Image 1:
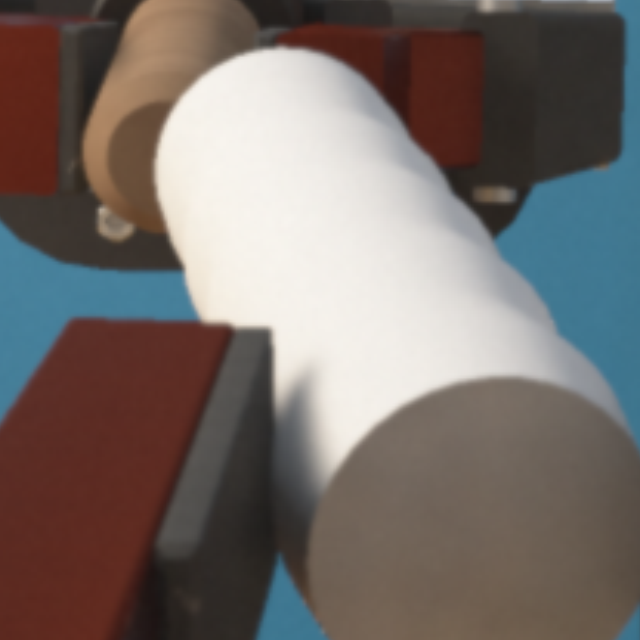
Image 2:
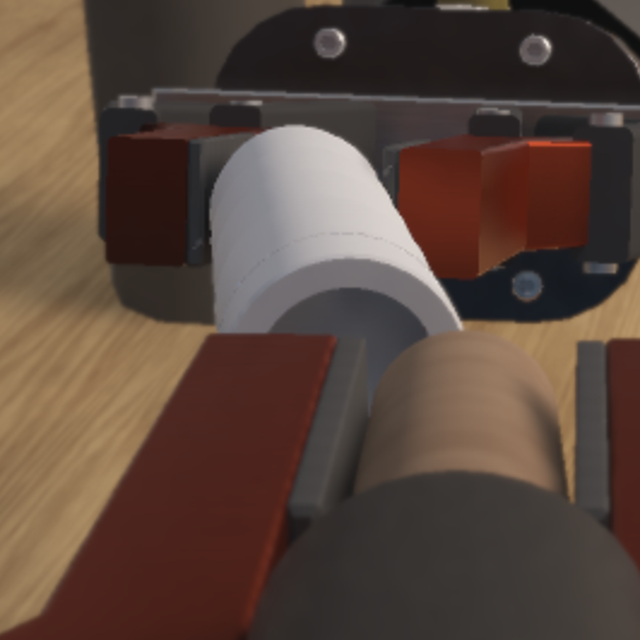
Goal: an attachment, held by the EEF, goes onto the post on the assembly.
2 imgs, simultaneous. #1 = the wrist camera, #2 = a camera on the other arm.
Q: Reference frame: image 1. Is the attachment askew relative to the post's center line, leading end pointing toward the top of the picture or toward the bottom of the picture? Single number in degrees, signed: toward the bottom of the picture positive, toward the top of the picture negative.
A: 0

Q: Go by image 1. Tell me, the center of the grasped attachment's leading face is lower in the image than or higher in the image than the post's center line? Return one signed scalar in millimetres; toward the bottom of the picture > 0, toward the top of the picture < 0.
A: -0.6
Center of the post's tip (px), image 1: (167, 159)
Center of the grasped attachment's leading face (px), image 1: (279, 167)
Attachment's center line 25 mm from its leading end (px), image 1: (330, 260)
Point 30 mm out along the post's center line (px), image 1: (140, 269)
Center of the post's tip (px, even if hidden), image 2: (464, 412)
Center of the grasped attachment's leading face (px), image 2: (347, 376)
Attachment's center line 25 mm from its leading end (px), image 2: (324, 300)
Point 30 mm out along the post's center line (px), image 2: (468, 313)
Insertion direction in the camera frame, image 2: [0.06, 0.17, -0.98]
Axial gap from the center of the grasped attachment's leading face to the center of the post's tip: 6.2 mm
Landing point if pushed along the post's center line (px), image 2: (341, 399)
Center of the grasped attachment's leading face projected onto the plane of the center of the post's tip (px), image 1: (281, 148)

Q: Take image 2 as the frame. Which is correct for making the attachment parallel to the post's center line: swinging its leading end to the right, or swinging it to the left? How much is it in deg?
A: Left, 9 degrees

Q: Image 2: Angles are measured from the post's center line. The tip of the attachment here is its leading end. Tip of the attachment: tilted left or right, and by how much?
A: Right by 9°
